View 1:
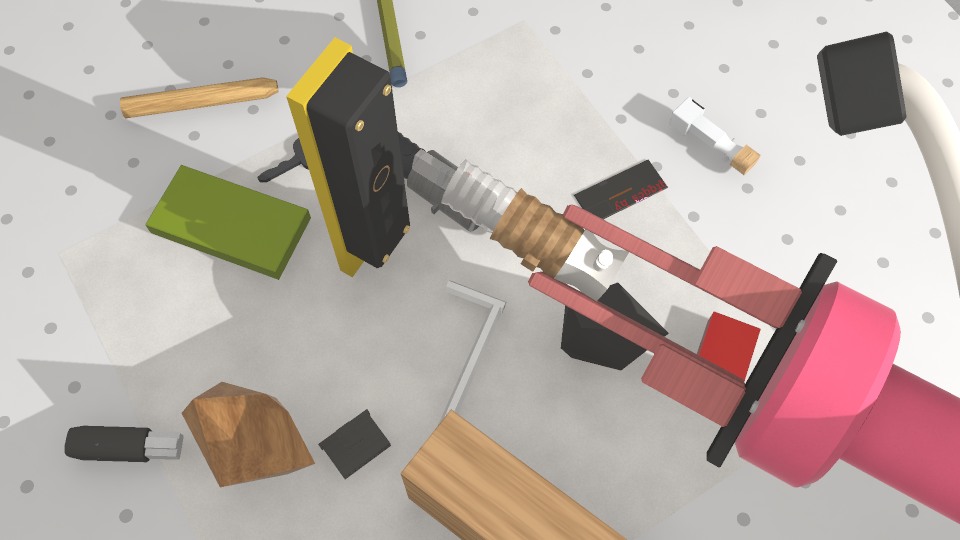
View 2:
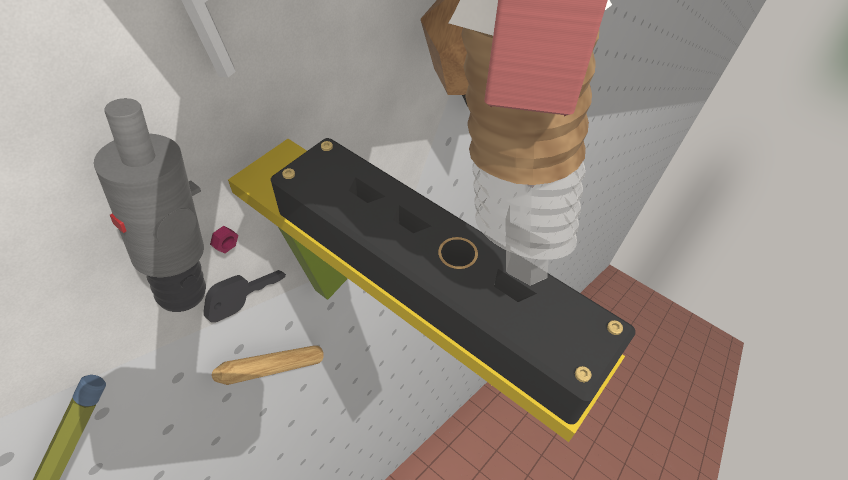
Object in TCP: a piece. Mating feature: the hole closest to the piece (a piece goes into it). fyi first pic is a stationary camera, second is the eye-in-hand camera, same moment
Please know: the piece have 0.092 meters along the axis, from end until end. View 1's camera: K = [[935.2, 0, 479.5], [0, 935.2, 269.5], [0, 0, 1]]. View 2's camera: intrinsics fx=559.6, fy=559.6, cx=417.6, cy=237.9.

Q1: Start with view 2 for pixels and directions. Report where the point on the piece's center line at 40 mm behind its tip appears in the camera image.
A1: (525, 157)
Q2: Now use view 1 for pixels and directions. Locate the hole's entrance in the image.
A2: (377, 153)
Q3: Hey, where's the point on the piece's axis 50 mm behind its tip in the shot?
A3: (521, 223)
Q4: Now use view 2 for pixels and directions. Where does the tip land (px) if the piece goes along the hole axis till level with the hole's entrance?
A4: (514, 305)
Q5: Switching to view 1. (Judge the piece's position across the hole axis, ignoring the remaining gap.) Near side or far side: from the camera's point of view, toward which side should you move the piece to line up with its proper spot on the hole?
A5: Far side
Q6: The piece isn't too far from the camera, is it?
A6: No, it isn't.
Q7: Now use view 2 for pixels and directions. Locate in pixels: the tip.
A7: (523, 274)
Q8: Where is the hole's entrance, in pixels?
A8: (511, 287)
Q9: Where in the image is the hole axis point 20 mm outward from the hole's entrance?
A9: (522, 247)
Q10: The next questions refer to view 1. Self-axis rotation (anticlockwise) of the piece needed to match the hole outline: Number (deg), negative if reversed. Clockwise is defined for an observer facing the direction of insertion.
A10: 2
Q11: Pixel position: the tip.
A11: (416, 157)
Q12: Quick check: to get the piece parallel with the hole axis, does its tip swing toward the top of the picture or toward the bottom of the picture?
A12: down
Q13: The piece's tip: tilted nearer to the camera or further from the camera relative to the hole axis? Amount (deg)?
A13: nearer, 9 degrees
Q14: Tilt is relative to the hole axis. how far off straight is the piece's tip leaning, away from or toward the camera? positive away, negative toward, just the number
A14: -9°
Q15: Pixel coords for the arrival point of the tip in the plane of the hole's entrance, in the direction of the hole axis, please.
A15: (382, 139)
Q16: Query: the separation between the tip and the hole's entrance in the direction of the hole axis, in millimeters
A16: 16.3 mm
